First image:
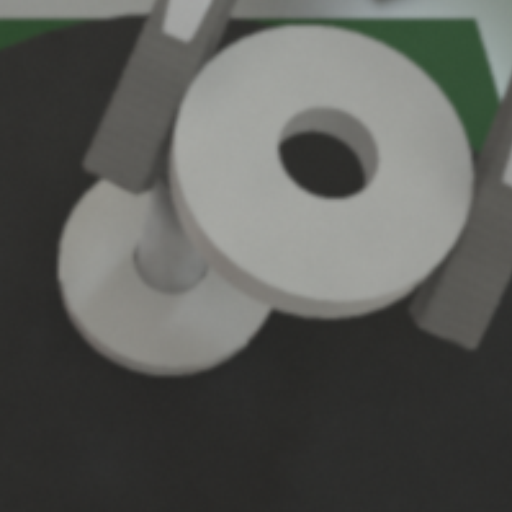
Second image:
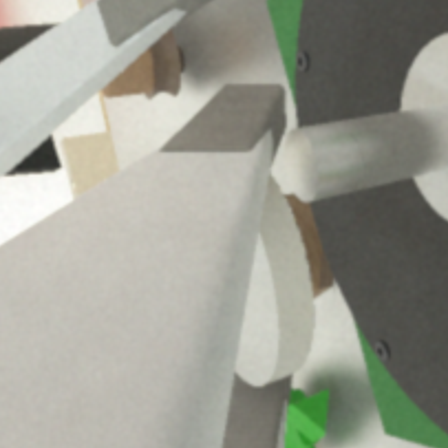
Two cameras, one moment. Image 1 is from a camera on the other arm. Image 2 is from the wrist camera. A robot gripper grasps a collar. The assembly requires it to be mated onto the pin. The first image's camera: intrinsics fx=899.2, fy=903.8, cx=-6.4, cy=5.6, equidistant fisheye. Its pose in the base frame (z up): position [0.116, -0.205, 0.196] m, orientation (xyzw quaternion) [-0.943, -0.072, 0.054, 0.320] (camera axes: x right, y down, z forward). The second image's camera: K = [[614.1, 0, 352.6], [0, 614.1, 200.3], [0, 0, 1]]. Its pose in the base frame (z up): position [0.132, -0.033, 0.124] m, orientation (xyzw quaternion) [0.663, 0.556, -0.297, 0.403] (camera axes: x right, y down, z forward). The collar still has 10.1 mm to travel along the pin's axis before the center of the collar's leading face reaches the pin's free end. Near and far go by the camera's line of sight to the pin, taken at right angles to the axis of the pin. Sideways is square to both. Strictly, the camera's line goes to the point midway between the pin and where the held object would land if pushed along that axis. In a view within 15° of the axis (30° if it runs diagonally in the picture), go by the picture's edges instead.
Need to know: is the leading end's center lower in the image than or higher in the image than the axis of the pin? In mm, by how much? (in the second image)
15.7 mm lower
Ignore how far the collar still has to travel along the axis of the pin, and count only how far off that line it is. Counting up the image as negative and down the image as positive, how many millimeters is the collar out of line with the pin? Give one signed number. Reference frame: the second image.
+15.7 mm
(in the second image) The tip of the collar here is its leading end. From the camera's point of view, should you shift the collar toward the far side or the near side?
The near side
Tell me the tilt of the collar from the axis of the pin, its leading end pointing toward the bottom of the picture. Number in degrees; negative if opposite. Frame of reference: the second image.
0
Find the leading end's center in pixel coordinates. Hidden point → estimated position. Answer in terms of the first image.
[317, 174]
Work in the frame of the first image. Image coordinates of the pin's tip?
[200, 162]
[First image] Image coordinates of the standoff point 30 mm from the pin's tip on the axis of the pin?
[232, 51]
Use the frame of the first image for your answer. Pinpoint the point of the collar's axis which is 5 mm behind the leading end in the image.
[326, 157]
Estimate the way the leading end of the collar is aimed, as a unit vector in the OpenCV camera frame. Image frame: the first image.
[0.06, 0.62, 0.78]
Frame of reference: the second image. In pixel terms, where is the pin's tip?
[300, 165]
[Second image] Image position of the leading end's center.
[257, 261]
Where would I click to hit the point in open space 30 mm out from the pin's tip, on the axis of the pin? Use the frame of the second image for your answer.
[137, 198]
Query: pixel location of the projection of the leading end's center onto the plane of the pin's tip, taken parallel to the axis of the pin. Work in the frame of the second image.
[304, 248]
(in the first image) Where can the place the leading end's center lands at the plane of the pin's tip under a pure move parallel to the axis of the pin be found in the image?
[301, 205]
